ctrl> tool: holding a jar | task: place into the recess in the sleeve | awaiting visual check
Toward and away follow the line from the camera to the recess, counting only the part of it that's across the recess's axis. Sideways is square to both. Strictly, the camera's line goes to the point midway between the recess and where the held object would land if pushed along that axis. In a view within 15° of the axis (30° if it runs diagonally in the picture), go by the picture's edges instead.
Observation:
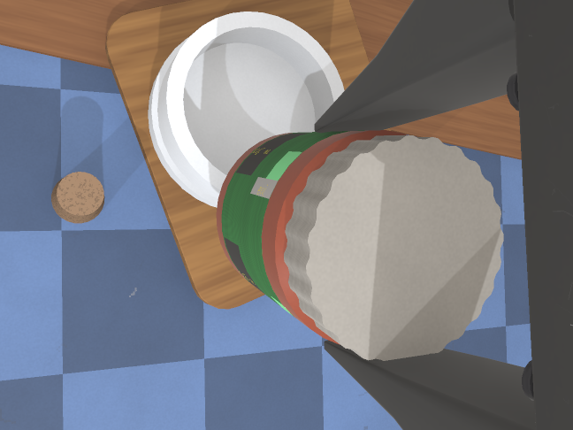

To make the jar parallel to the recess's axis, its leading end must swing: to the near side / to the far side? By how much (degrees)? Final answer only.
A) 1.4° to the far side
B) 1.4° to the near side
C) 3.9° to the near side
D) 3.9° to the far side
C
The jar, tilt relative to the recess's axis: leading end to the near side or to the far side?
Far side
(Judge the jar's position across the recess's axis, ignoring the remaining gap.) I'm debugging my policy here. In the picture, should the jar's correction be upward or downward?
Upward
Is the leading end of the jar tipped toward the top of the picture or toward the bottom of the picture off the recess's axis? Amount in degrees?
Up, 8.6°
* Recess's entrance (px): (263, 106)
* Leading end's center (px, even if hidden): (293, 213)
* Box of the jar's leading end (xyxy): [221, 139, 357, 285]
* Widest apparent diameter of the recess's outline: 163 px
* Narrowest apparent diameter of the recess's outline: 146 px
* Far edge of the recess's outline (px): (329, 85)
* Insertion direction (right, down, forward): [-0.40, 0.04, 0.92]
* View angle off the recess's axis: 23.5°
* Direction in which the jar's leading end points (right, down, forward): [-0.39, -0.13, 0.91]
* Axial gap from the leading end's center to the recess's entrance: 12 mm
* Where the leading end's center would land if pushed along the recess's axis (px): (279, 215)
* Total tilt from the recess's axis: 9.5°
